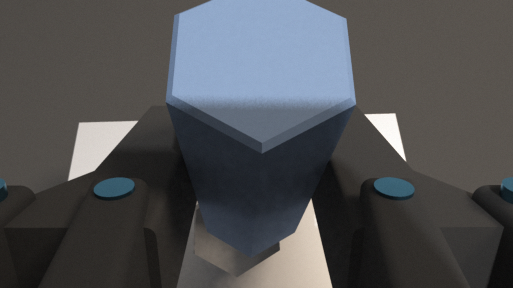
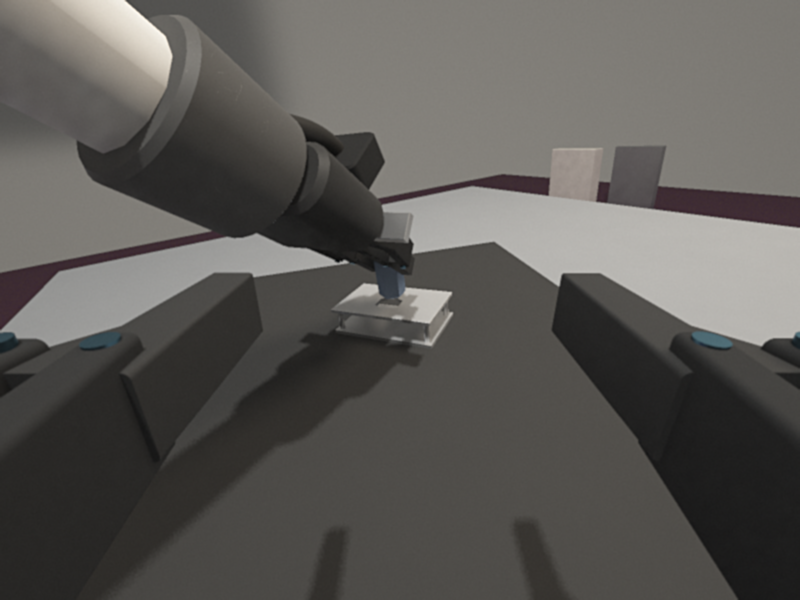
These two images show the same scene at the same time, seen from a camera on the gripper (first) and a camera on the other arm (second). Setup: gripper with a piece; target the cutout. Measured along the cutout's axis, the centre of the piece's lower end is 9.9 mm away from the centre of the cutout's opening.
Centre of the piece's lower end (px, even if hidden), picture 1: (251, 208)
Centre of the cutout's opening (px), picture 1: (236, 227)
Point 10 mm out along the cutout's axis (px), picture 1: (234, 215)
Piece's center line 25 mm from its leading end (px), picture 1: (253, 174)
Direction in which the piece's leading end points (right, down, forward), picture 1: [-0.03, 0.42, 0.91]
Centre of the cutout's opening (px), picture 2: (388, 302)
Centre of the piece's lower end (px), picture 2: (392, 293)
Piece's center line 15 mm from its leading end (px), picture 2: (390, 278)
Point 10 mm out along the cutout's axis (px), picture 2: (387, 293)
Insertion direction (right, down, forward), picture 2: [0.09, 0.89, 0.44]
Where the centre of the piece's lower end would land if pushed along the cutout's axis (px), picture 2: (393, 302)
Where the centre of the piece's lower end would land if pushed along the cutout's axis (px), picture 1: (251, 221)

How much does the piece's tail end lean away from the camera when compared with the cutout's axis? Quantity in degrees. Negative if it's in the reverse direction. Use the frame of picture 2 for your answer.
-4

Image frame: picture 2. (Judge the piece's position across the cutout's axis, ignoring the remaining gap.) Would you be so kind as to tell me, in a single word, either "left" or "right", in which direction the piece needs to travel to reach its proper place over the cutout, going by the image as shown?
left

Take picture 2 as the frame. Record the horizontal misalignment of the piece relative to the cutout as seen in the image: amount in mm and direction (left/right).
4 mm right

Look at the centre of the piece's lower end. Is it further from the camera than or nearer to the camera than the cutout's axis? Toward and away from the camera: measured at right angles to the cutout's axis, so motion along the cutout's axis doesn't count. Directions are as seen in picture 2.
Nearer

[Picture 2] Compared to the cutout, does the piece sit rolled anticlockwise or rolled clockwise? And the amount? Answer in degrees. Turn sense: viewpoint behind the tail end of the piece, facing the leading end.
2° clockwise

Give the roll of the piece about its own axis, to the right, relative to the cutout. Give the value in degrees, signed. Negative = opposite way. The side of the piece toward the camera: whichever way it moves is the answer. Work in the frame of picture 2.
-2
